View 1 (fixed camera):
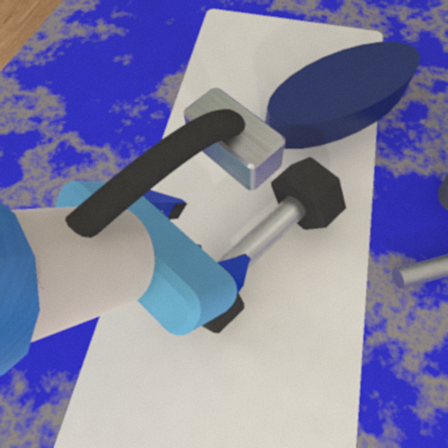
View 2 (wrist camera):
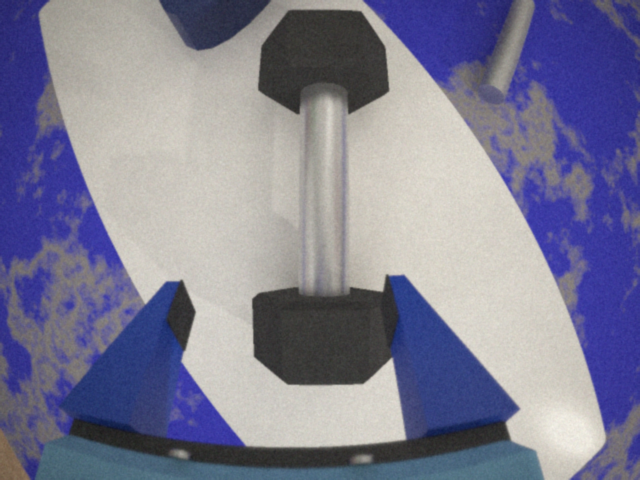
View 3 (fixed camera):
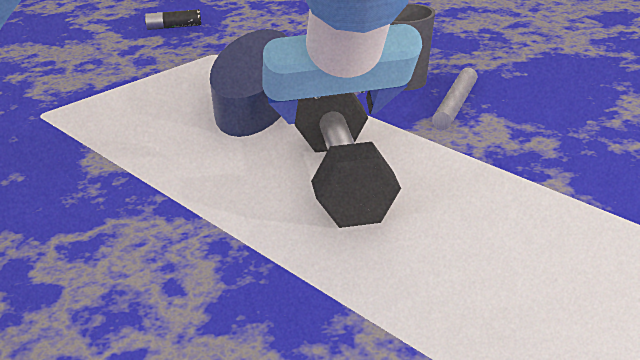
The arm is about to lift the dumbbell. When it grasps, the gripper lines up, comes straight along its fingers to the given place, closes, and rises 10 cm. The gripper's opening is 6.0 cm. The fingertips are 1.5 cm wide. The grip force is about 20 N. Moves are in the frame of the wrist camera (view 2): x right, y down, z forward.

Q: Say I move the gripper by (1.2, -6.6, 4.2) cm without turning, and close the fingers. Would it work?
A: No.

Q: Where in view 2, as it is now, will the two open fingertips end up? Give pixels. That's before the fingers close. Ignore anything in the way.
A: (255, 131) and (389, 127)

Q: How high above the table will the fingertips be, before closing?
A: 4.6 cm

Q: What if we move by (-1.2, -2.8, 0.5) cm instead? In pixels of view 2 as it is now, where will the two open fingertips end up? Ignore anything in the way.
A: (161, 208) and (341, 199)

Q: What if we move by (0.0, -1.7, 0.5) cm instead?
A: (194, 242) and (380, 236)
